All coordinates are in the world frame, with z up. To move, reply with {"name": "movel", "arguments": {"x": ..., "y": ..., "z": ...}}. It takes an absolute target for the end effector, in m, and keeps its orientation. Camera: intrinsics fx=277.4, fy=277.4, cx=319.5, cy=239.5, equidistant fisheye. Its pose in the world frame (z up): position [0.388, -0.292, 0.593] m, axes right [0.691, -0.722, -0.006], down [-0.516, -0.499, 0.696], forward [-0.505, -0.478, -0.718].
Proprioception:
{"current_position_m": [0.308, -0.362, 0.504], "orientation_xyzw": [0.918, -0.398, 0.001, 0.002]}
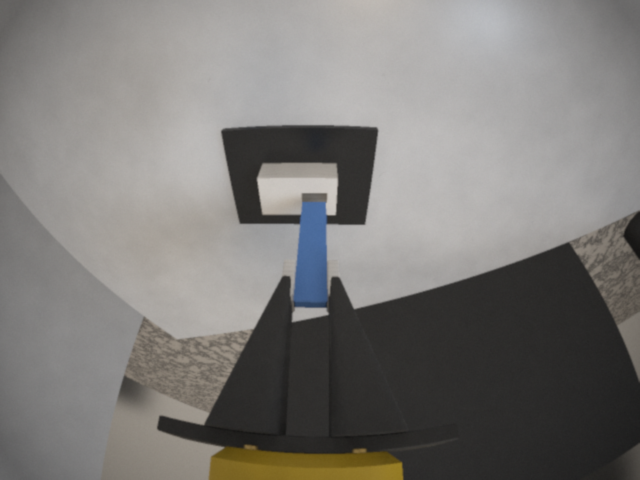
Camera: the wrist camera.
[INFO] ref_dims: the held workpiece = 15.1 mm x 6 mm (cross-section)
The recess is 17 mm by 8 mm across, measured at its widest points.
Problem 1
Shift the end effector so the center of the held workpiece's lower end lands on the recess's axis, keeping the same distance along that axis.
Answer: {"name": "movel", "arguments": {"x": 0.308, "y": -0.362, "z": 0.504}}
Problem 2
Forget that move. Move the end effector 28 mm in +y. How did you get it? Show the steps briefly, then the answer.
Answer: Now at [0.308, -0.362, 0.504]
Move by [0.000, 0.028, 0.000]
x: 0.308 + 0.000 = 0.308
y: -0.362 + 0.028 = -0.334
z: 0.504 + 0.000 = 0.504
Answer: {"name": "movel", "arguments": {"x": 0.308, "y": -0.334, "z": 0.504}}
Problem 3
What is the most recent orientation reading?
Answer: [0.918, -0.398, 0.001, 0.002]
